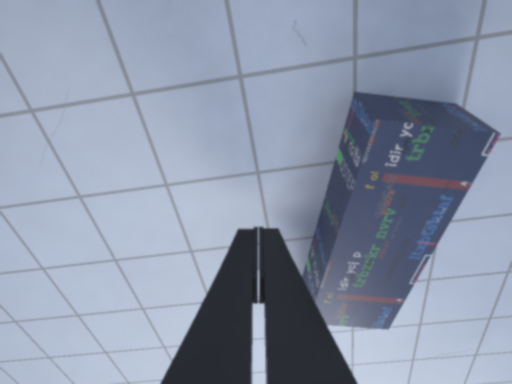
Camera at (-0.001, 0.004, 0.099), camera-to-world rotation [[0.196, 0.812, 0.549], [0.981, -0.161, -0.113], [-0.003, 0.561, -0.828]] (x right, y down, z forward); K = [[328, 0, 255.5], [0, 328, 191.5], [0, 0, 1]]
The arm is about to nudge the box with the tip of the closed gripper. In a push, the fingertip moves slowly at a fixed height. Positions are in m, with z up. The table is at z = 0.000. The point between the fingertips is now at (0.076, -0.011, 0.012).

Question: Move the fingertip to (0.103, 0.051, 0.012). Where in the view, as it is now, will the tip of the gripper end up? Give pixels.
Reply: (432, 268)

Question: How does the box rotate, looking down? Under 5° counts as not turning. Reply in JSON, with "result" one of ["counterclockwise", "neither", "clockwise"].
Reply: {"result": "counterclockwise"}

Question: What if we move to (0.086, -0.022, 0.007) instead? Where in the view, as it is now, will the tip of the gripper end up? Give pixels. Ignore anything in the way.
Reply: (234, 252)
